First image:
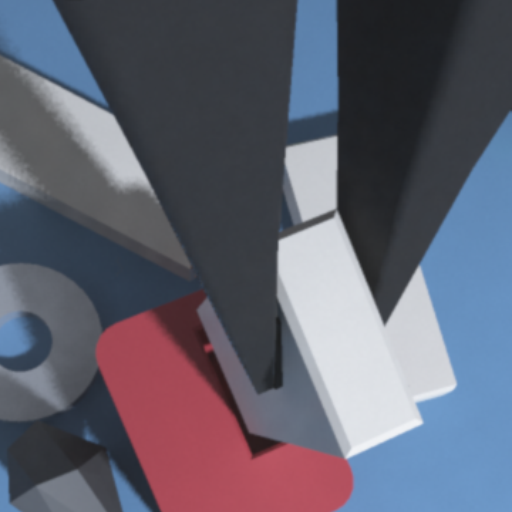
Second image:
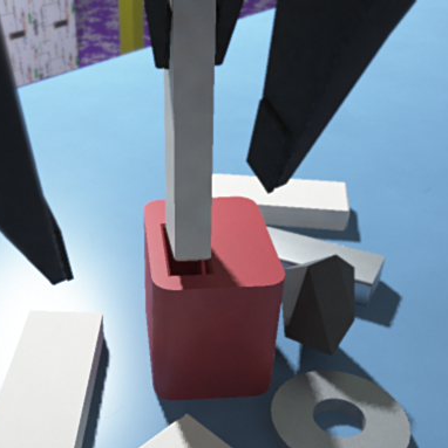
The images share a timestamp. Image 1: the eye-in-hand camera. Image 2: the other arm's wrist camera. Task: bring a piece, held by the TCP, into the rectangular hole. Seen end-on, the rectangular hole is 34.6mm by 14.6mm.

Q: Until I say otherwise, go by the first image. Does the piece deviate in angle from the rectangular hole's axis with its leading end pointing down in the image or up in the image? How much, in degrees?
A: Up, 9°
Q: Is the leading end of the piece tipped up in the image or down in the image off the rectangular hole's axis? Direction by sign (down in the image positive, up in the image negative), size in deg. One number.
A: -9
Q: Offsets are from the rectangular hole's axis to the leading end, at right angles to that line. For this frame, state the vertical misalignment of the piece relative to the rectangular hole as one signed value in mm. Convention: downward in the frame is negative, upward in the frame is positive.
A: +3.9 mm
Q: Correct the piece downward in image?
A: Yes
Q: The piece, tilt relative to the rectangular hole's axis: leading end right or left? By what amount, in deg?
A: Left, 4°
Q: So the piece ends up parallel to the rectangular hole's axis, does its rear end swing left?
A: Yes
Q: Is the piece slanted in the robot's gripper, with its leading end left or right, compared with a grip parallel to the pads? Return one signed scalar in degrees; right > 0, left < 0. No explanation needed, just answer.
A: 0
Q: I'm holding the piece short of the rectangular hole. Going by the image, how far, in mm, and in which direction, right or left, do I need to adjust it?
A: 1.7 mm, right
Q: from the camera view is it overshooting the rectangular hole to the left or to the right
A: to the left
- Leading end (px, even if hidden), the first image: (245, 362)
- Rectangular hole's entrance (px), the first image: (251, 380)
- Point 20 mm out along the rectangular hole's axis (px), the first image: (258, 364)
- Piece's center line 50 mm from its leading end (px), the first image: (285, 350)
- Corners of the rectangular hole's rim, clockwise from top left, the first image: (197, 329), (249, 308), (305, 432), (252, 455)
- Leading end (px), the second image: (186, 244)
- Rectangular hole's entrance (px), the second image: (185, 247)
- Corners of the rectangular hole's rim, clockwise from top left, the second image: (162, 224), (199, 223), (211, 272), (170, 274)
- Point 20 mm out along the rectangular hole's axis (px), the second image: (186, 201)
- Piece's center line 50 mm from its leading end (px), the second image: (187, 106)
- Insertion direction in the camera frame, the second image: [0.02, 0.81, 0.59]
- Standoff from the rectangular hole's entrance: 4.3 mm
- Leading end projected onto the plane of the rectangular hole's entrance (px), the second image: (186, 253)
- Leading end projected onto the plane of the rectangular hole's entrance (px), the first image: (244, 365)
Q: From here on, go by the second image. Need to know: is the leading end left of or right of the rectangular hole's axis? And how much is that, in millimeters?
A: Right, 0.5 mm
